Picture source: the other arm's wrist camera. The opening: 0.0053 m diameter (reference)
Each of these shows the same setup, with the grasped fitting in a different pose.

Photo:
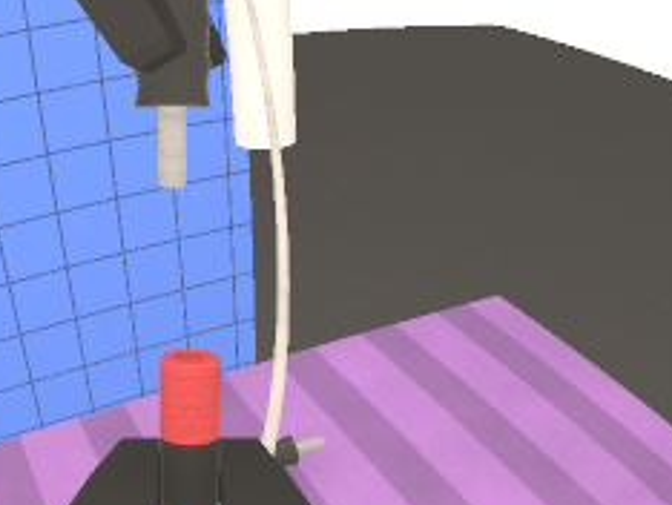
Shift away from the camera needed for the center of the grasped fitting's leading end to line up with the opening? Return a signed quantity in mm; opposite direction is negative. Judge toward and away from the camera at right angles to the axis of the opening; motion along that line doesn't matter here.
0.3
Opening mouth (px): (189, 356)
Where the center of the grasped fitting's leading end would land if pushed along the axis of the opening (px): (173, 356)

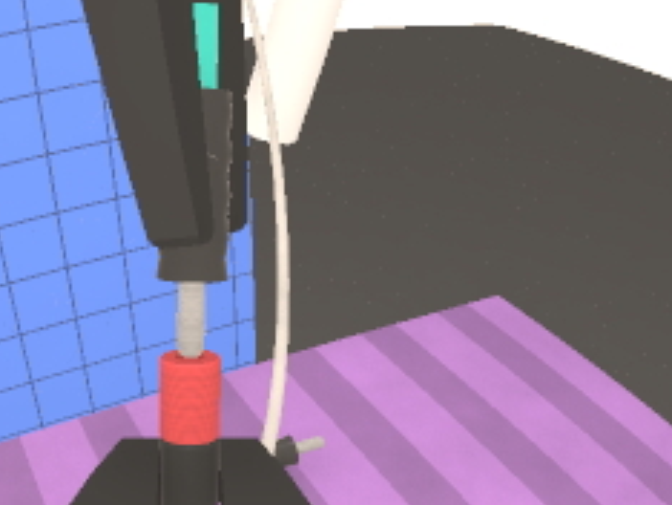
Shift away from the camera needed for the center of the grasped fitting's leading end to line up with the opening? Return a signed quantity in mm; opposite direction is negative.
0.0
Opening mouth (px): (189, 356)
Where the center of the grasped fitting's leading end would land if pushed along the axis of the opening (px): (190, 356)

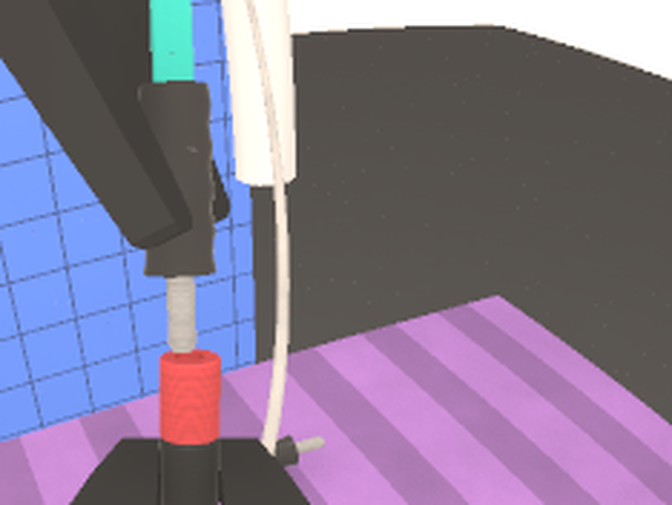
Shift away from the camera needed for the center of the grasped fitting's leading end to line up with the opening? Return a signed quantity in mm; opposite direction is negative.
0.9
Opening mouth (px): (189, 356)
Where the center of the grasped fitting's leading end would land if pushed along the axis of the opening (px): (182, 357)

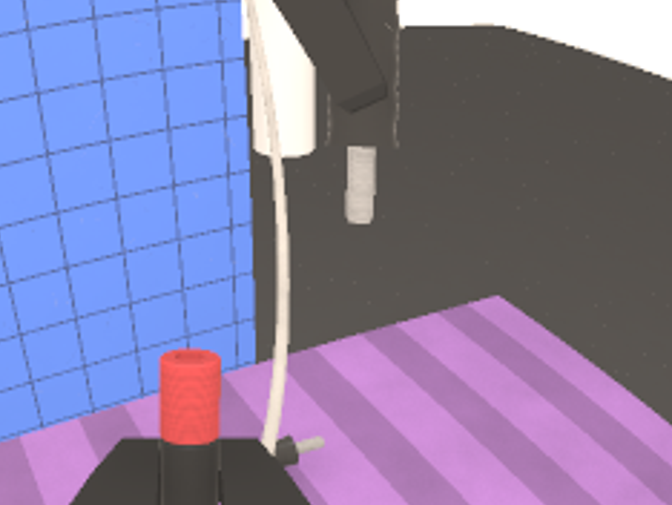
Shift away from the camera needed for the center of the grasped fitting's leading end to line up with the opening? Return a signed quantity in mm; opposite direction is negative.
-7.8
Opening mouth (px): (189, 356)
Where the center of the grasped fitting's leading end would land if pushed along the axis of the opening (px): (351, 351)

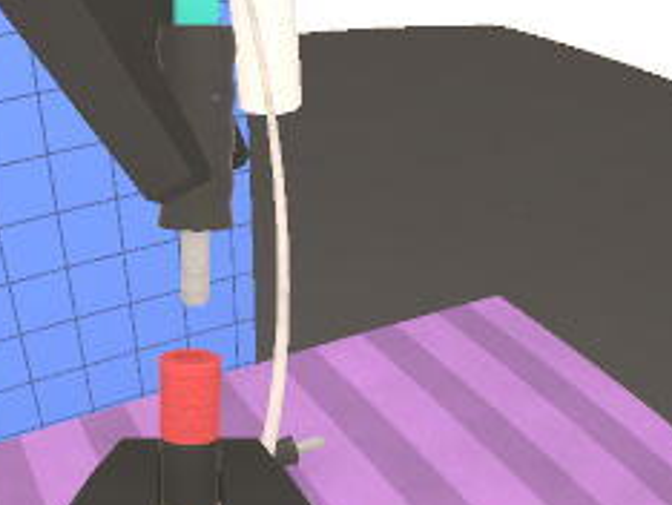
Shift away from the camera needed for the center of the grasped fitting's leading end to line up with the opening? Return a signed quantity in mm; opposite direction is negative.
2.9
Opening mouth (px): (189, 356)
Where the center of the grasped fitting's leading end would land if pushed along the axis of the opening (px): (194, 361)

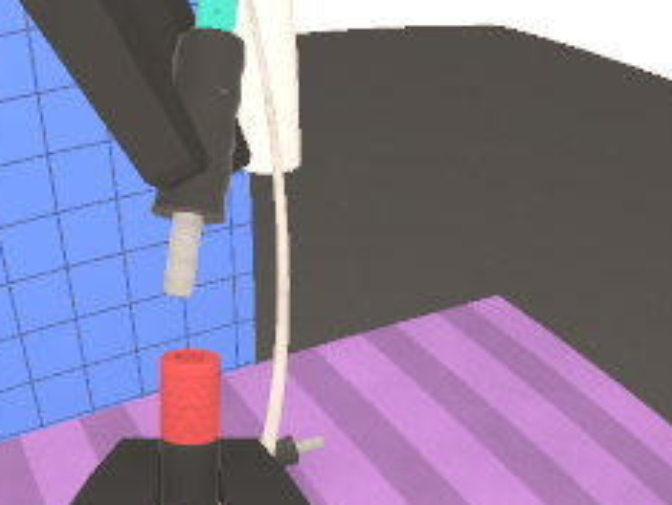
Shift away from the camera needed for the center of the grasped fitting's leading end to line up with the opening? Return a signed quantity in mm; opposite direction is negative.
6.4
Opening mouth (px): (189, 356)
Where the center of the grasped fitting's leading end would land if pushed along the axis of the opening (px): (177, 367)

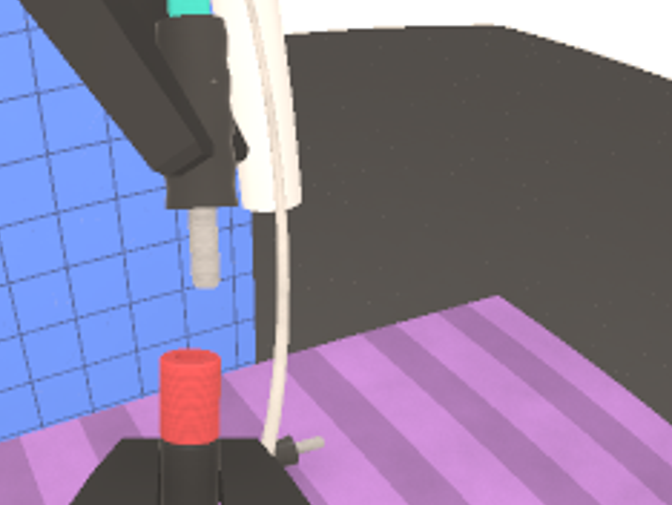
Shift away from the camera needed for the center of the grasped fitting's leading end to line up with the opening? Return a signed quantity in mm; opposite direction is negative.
0.9
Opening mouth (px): (189, 356)
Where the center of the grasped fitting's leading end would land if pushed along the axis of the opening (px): (206, 357)

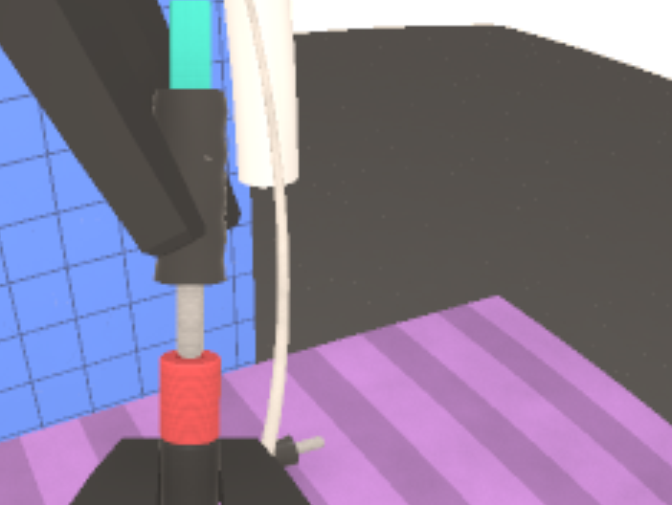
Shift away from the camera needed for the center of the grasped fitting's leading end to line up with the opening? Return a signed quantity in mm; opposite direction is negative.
0.0
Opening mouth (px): (189, 356)
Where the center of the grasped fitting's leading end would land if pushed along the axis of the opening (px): (189, 356)
